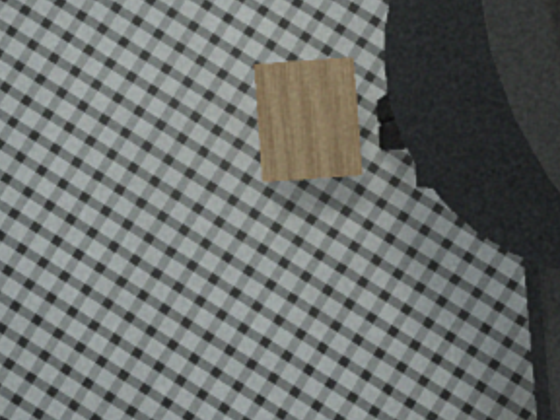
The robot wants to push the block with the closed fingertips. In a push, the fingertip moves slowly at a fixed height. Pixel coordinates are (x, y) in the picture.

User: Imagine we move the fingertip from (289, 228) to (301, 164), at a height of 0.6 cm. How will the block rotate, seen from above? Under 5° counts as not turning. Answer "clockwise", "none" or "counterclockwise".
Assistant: none
